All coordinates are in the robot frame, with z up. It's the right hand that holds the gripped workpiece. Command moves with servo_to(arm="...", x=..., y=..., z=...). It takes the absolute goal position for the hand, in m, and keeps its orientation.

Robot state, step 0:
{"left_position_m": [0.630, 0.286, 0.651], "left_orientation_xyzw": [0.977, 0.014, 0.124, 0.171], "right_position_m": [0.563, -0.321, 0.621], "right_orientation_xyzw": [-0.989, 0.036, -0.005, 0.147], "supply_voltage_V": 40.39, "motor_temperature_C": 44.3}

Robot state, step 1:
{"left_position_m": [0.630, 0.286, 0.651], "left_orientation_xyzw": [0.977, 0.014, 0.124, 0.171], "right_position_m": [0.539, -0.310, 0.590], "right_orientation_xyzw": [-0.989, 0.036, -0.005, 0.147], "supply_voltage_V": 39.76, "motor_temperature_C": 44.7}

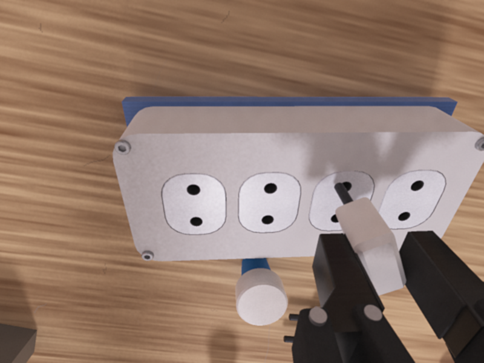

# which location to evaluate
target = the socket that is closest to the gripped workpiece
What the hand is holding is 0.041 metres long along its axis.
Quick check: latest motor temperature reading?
44.7 C

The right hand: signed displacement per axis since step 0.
[-0.024, 0.011, -0.031]
